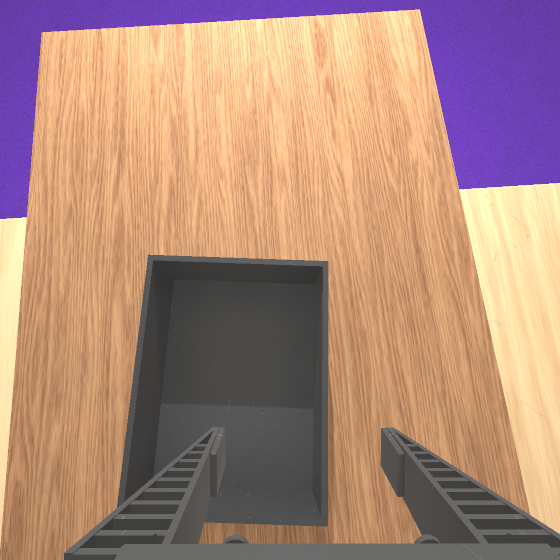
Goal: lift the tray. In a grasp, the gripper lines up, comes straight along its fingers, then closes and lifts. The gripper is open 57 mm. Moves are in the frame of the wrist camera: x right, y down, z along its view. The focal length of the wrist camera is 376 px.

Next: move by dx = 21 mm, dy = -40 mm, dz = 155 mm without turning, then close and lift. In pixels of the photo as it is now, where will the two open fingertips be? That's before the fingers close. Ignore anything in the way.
(280, 307) and (353, 307)

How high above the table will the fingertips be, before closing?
23 mm

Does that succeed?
Yes.
